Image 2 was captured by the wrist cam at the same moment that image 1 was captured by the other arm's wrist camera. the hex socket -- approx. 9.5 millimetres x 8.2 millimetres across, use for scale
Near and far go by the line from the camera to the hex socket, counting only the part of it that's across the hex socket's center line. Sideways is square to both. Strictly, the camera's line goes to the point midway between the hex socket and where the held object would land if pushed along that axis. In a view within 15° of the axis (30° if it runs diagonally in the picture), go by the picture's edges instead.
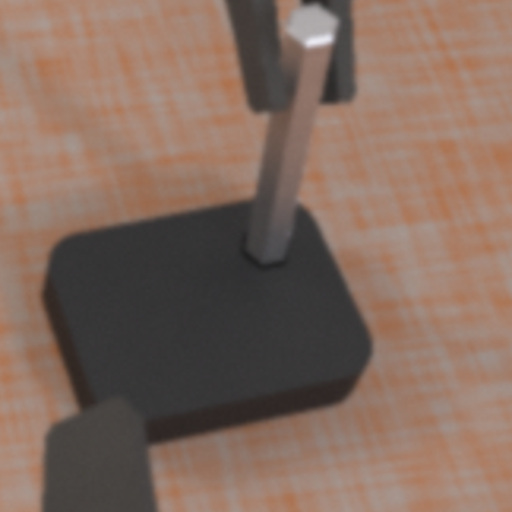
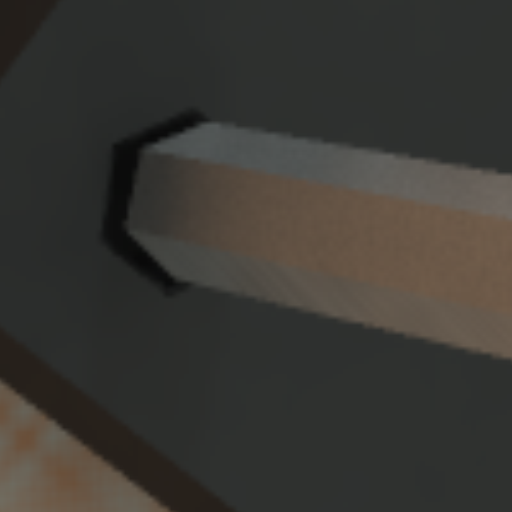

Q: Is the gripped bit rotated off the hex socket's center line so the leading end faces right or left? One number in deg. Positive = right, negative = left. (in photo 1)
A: 5
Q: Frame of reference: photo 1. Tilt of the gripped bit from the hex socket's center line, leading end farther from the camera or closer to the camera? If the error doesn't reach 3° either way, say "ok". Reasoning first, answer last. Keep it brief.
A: Leading end at (266, 246)
50 mm back along its center line: (297, 94)
If it were straight, that would be at (332, 86)
The difference has a component of 18.3 px closer to the camera
At about 4.48 px/mm, that's 18.3 / 4.48 = 4.1 mm
Its rear end leans asin(4.1 / 50) = 5° that way, so its leading end points farther from the camera
=> Farther
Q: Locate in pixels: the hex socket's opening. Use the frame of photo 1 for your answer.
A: (264, 247)
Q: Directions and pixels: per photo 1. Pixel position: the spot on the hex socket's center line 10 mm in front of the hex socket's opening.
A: (276, 219)
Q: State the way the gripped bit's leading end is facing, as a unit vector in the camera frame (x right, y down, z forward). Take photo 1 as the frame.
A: [0.09, 0.57, 0.82]
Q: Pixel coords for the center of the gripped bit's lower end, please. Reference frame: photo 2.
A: (186, 199)
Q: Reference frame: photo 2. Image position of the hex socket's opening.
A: (181, 202)
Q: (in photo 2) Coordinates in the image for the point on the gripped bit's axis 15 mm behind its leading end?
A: (346, 232)
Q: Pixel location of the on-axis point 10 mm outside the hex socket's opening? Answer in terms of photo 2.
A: (269, 210)
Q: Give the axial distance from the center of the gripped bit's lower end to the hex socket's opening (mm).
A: 0.6
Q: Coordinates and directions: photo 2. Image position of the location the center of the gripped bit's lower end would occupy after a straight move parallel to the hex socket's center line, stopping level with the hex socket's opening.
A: (181, 198)
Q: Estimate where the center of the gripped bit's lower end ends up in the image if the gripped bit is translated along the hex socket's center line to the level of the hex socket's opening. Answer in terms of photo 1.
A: (265, 248)
